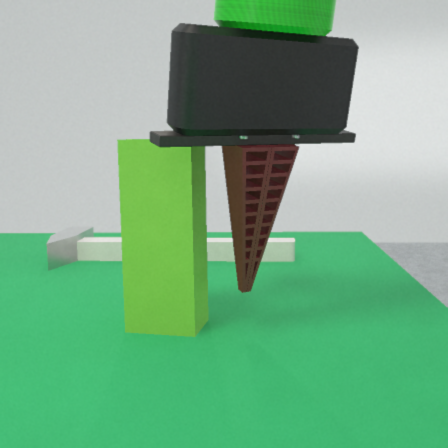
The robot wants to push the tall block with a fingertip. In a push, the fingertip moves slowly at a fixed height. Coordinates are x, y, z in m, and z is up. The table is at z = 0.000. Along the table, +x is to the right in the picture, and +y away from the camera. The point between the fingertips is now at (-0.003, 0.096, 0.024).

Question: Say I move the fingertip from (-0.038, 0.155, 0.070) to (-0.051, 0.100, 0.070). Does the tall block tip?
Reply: Yes
